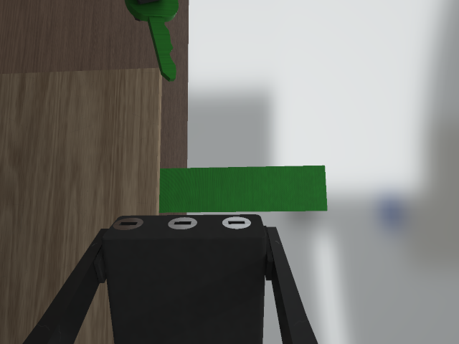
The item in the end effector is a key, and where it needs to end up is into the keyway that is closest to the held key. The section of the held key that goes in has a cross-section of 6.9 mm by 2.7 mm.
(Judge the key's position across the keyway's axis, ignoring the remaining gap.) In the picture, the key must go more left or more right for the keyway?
More right

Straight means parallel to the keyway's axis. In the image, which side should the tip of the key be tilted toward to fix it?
Left

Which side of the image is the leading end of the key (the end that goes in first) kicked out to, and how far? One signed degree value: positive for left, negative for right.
-11°

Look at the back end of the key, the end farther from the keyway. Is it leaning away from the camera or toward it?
Away

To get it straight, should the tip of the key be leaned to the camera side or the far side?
Lean it 19° to the far side.
